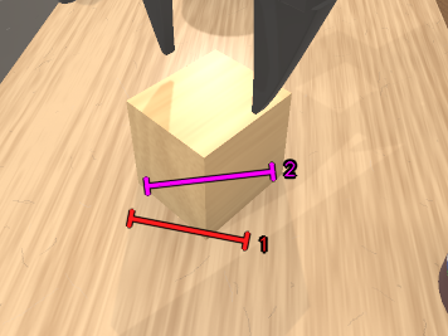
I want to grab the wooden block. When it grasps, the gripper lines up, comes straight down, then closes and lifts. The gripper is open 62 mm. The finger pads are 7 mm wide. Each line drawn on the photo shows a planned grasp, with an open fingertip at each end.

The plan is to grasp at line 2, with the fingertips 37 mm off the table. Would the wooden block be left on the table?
Yes
